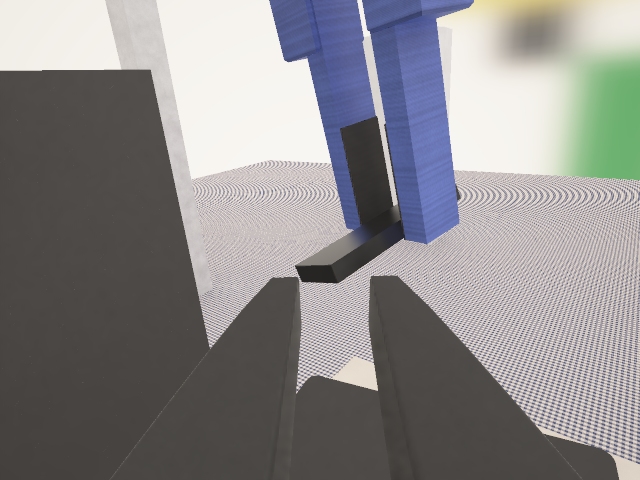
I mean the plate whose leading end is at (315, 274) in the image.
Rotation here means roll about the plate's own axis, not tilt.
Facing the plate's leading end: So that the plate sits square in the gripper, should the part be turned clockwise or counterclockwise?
clockwise
